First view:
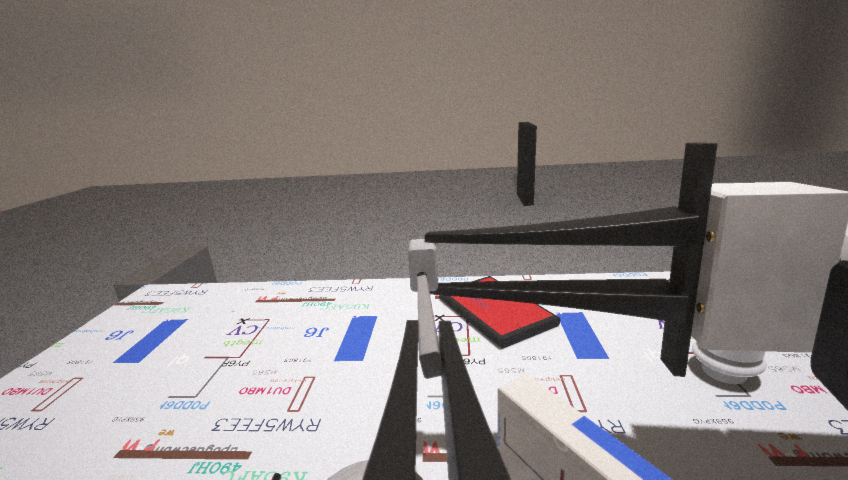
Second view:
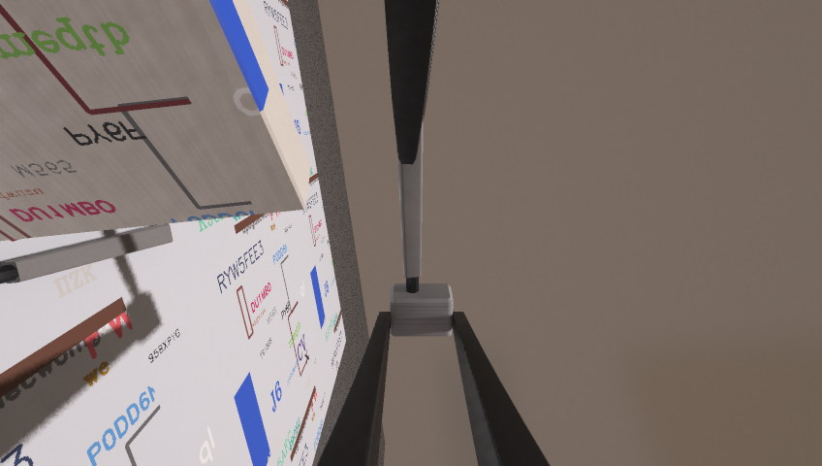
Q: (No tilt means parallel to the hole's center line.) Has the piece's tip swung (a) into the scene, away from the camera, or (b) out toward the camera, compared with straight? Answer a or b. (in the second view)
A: a
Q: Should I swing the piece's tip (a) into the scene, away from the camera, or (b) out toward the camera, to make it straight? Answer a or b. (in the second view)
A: b
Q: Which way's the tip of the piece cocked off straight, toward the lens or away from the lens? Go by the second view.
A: Away
